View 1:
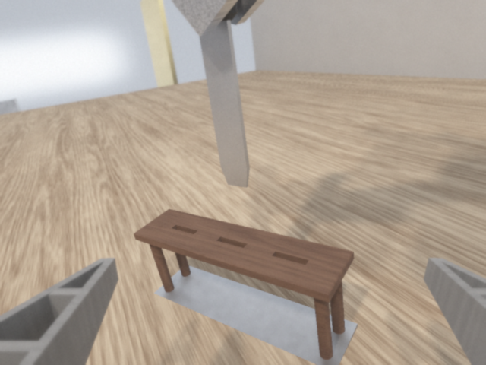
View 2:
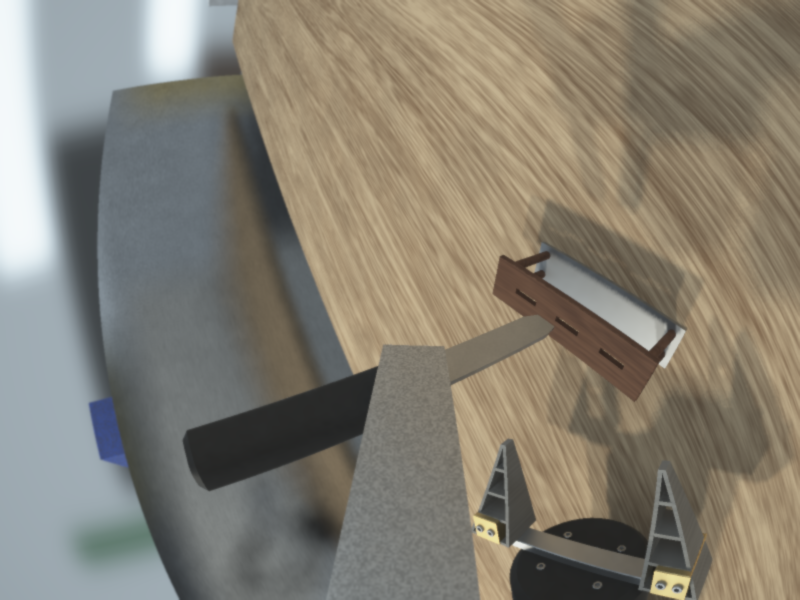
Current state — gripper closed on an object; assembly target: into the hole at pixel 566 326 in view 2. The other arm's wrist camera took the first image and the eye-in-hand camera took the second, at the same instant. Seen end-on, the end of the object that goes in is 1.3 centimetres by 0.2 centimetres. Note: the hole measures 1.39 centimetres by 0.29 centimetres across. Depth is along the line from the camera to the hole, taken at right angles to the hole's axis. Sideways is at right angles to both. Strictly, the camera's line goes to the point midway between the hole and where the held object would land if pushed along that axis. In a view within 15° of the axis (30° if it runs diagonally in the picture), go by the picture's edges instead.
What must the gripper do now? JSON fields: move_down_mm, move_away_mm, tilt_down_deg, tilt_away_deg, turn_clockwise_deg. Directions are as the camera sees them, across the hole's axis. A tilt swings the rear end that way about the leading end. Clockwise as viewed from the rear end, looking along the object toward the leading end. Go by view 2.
{"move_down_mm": 6.3, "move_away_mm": 9.0, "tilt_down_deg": 1, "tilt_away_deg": 3, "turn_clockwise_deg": 0}

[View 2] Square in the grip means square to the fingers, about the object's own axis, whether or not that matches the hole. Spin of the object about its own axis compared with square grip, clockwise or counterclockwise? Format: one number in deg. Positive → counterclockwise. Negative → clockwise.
0
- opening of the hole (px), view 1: (231, 242)
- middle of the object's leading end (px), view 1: (237, 185)
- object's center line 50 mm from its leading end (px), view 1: (218, 57)
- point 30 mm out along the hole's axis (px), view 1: (217, 176)
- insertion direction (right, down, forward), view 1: [0.16, 0.89, 0.42]
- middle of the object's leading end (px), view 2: (545, 321)
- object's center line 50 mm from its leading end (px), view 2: (455, 363)
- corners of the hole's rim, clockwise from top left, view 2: (556, 315), (578, 331), (576, 336), (554, 320)
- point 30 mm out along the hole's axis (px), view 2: (525, 349)
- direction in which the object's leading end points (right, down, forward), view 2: [0.84, -0.24, 0.49]
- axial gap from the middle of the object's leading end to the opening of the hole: 20.6 mm
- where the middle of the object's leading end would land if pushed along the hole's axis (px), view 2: (573, 306)
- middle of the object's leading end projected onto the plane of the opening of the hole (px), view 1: (245, 227)

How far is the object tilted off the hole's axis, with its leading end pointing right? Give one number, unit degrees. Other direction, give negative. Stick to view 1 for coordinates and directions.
-2

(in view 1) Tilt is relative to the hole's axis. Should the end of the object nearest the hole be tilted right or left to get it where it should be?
right
